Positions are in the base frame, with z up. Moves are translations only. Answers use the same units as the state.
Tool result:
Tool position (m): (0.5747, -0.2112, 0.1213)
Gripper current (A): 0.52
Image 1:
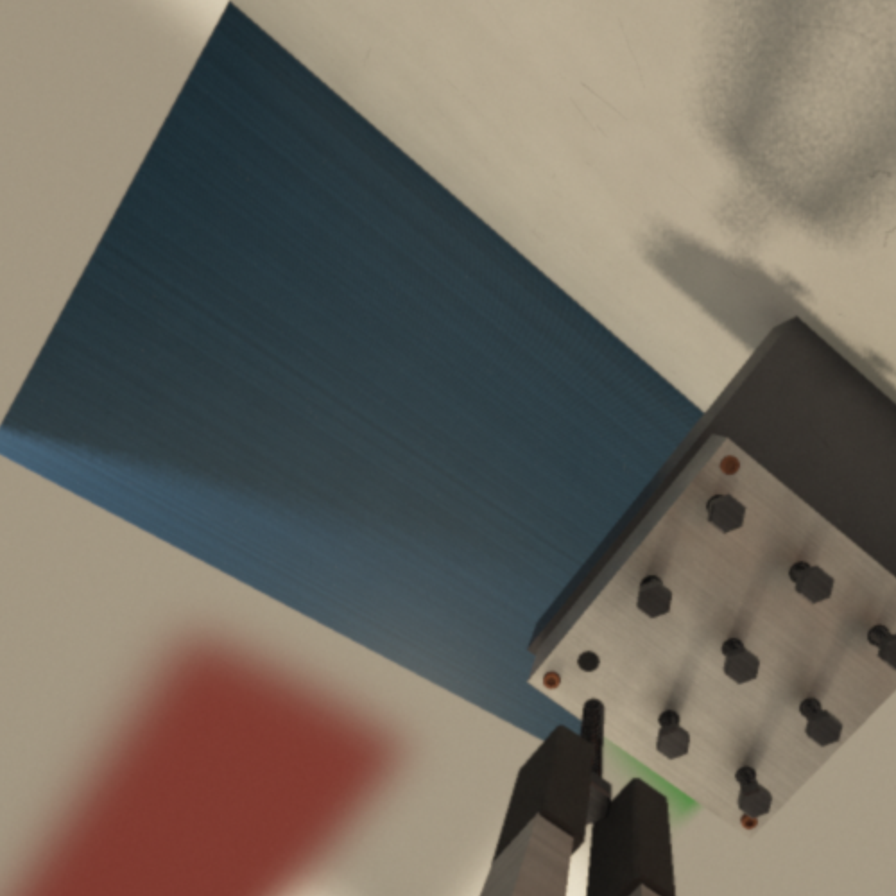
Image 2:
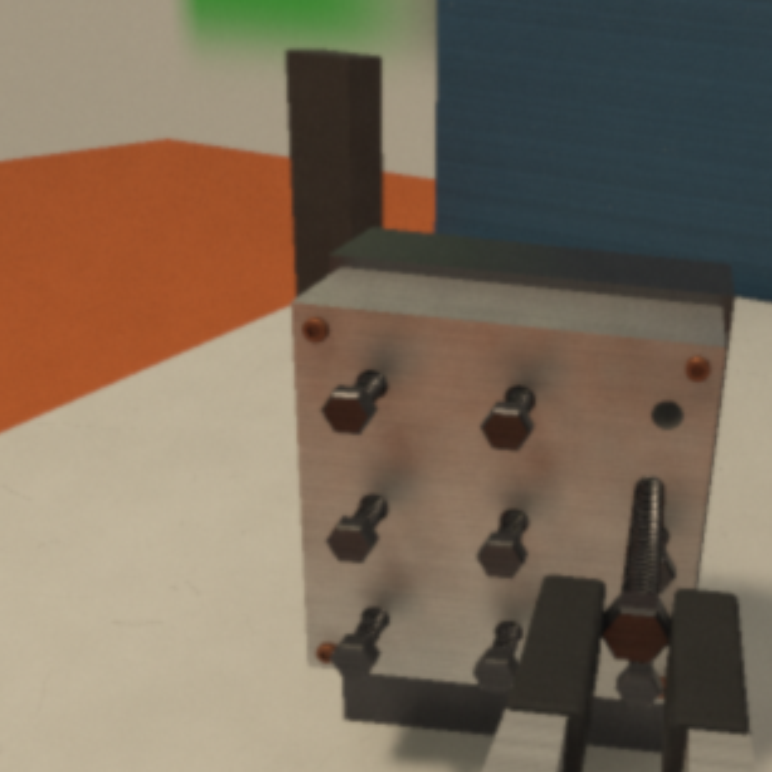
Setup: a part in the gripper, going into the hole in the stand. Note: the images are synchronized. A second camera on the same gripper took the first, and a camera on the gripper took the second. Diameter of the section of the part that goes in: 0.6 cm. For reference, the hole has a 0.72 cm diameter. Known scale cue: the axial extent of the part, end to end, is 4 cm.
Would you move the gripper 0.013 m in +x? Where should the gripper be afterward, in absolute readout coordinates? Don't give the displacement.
(0.5877, -0.2112, 0.1213)
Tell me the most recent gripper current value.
0.52 A
